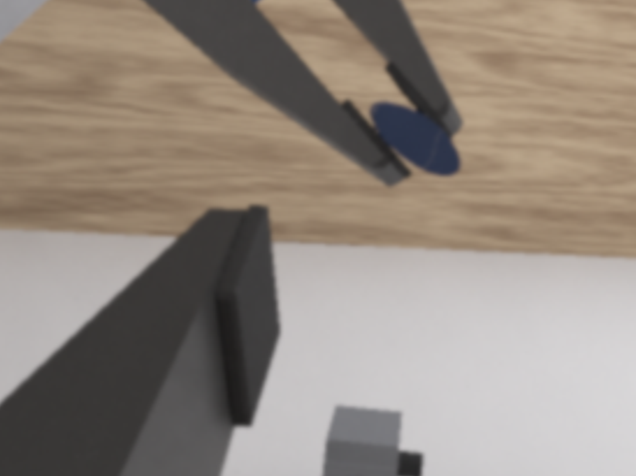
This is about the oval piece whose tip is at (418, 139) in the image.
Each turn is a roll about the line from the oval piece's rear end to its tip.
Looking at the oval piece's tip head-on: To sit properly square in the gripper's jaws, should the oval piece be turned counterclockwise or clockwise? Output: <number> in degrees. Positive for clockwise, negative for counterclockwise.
12

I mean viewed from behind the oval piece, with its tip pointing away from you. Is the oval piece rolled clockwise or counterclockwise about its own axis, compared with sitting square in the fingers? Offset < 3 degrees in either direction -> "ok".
clockwise

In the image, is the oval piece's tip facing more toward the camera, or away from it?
toward

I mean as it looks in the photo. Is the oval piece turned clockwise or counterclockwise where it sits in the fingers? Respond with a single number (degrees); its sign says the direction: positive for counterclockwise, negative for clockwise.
12
